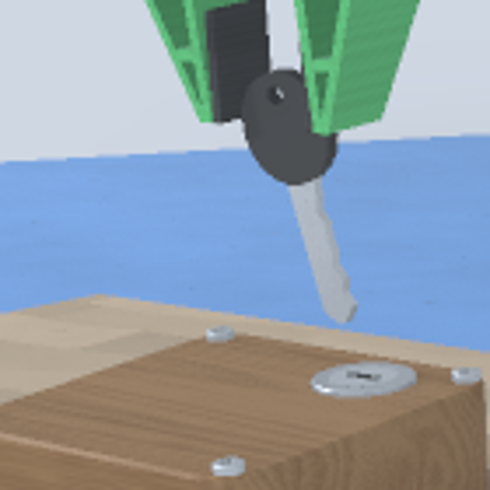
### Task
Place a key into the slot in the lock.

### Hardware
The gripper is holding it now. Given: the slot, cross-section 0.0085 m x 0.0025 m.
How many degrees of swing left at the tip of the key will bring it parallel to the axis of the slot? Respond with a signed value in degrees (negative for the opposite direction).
+12.1
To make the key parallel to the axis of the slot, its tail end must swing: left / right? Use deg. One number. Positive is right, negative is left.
+12.1
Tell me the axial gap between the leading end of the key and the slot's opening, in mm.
9.4 mm
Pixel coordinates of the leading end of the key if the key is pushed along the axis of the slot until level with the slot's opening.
x=349, y=366
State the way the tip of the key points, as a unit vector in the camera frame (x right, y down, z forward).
[0.28, 0.92, 0.27]
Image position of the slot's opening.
x=363, y=376
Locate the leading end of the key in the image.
x=345, y=321
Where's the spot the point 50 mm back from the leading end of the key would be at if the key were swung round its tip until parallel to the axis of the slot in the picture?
x=328, y=73
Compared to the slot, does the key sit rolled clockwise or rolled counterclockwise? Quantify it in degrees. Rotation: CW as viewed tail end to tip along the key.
Unclear from this view: probably between 32.0° clockwise and 9.0° counterclockwise. I'd look again from closer, or from another side.
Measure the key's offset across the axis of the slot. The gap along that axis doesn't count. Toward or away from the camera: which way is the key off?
Away from the camera
